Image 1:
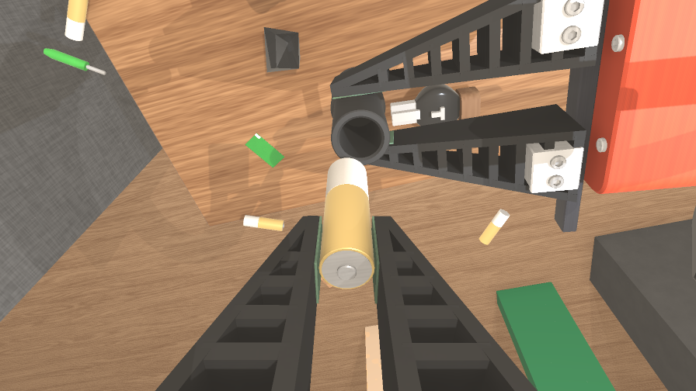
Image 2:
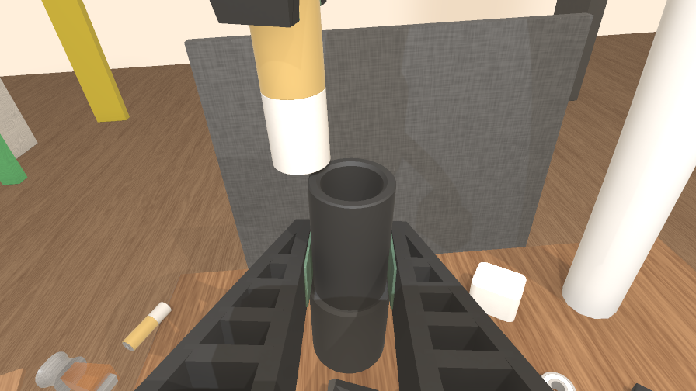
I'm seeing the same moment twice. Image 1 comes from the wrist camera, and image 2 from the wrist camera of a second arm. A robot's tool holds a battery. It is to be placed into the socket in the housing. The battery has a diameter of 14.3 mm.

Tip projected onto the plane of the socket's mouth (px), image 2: x=302, y=163
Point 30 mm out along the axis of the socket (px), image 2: x=354, y=47
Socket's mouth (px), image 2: x=351, y=179
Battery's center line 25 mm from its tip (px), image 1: x=346, y=213
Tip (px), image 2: x=301, y=160
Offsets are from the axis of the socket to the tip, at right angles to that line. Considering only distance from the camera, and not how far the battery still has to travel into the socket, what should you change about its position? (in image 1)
Move it closer to the camera
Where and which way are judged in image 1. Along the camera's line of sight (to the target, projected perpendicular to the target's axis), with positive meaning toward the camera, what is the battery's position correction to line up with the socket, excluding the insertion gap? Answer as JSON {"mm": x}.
{"mm": 13.4}
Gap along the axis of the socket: 0.6 mm
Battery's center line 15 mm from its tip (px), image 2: x=295, y=103
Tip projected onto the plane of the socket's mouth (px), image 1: x=347, y=174
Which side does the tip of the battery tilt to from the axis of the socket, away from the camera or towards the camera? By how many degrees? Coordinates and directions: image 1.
3° towards
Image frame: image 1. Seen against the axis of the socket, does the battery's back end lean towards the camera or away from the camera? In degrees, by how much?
3° away
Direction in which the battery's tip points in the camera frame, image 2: [0.03, 0.81, 0.58]
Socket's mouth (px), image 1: x=360, y=139
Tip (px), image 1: x=347, y=174
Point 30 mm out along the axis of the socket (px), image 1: x=363, y=178
